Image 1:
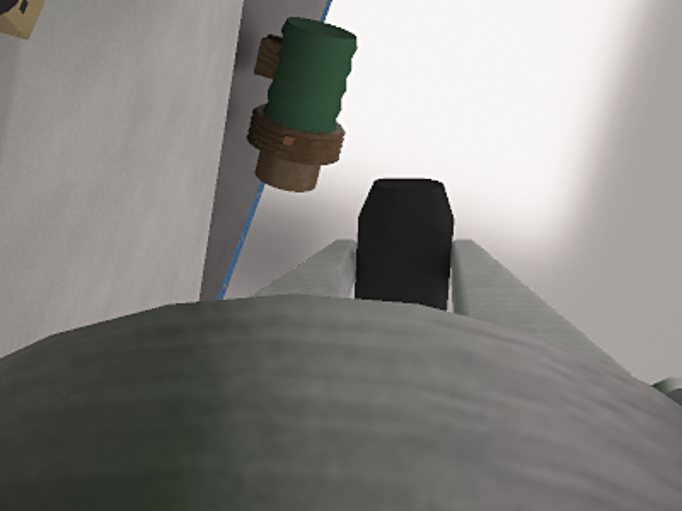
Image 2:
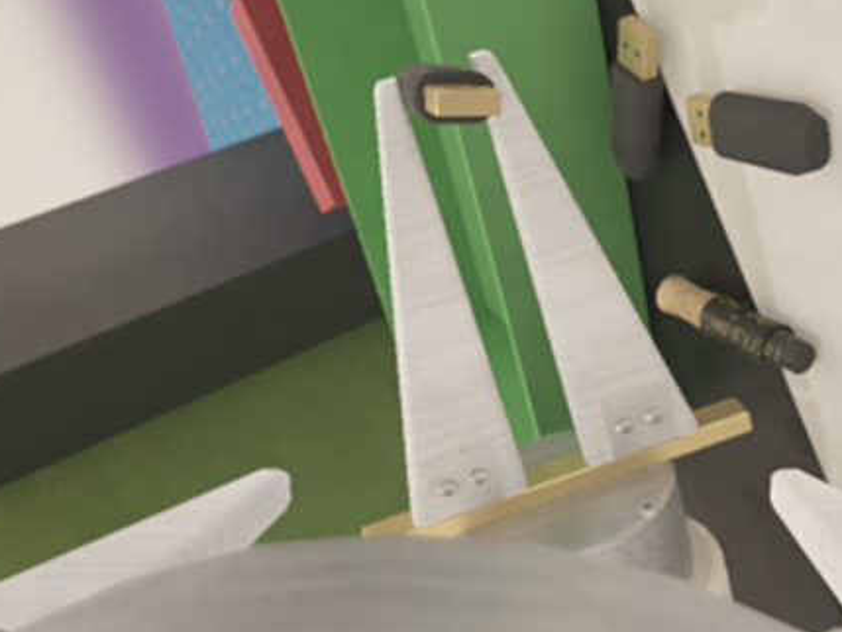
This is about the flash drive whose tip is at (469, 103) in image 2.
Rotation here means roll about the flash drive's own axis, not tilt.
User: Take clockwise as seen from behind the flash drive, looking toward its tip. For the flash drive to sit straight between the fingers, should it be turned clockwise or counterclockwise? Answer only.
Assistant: Clockwise

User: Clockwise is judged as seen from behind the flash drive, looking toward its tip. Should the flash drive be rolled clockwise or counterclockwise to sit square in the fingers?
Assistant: Clockwise

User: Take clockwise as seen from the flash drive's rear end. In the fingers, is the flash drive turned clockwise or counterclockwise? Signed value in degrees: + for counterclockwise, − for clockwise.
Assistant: +17

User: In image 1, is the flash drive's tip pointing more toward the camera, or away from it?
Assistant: Away
